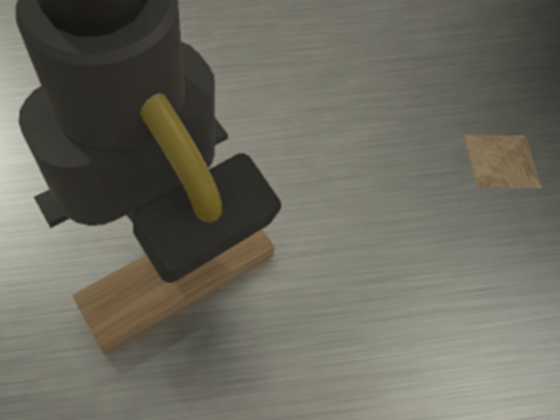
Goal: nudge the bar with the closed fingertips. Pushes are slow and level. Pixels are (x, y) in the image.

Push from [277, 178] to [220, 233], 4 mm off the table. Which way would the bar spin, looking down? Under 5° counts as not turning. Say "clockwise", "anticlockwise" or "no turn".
no turn
